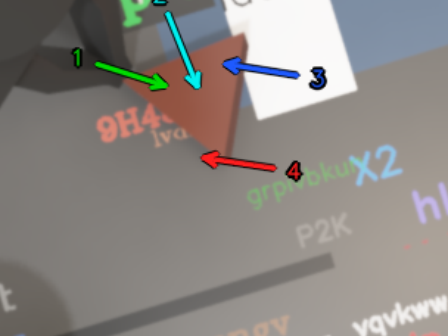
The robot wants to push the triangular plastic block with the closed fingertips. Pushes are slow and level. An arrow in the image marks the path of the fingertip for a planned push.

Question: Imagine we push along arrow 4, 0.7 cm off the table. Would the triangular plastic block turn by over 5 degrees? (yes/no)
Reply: yes
